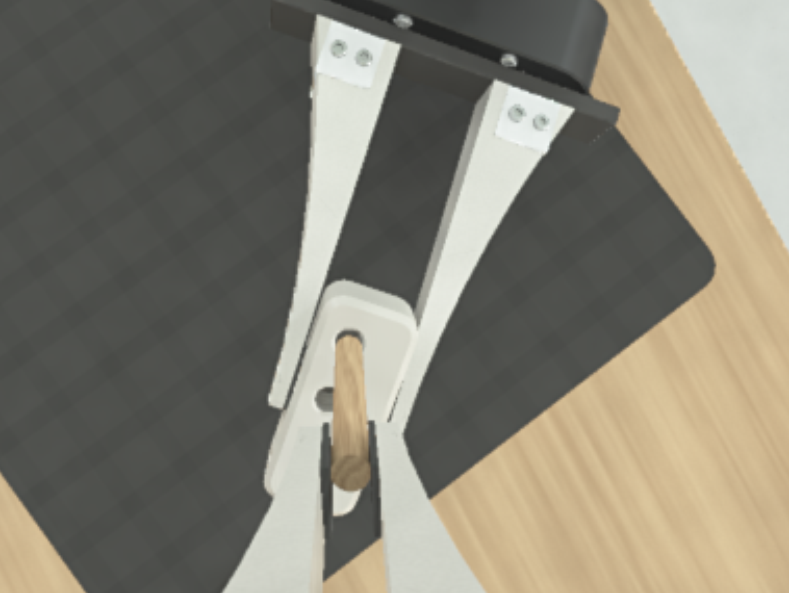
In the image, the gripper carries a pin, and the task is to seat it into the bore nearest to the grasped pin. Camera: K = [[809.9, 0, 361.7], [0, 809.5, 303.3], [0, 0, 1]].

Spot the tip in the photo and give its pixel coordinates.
(348, 349)
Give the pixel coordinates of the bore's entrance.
(348, 343)
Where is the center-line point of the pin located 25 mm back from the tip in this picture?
(349, 380)
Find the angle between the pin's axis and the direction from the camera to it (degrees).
17
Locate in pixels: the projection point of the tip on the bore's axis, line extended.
(348, 349)
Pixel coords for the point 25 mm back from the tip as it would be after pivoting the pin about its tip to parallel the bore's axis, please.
(349, 380)
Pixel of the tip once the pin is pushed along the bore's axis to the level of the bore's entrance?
(348, 343)
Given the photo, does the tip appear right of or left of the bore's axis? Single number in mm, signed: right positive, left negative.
0
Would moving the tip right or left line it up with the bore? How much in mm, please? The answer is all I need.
0 mm
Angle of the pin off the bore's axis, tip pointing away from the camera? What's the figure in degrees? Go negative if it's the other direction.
0
